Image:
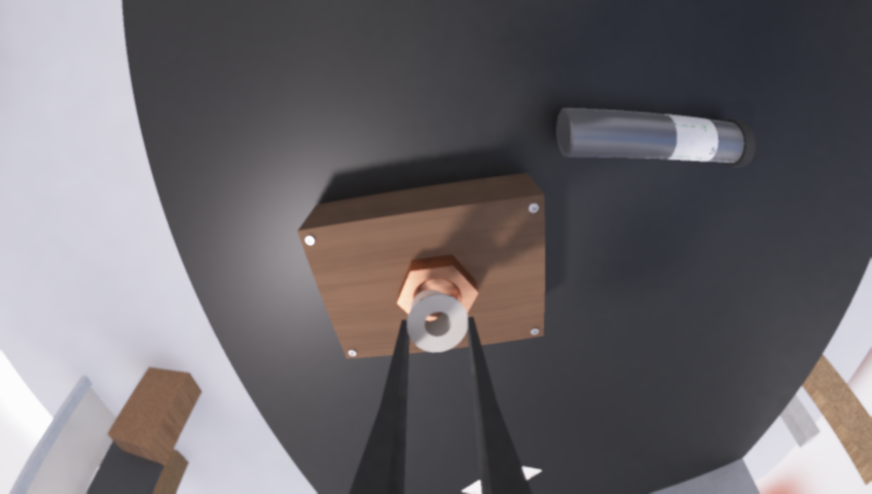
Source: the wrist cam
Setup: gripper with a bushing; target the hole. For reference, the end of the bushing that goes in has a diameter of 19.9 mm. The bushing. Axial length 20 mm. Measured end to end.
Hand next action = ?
Tilt the bushing's rear end 10° to the left and 19° further from the camera, pivoting on its leading end. Move the bushing 3.4 mm to the right and 2.9 mm nearer to the camera. Then guide it straight in.
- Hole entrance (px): (437, 298)
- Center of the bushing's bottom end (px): (430, 309)
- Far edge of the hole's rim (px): (437, 314)
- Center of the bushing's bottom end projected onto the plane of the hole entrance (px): (430, 303)
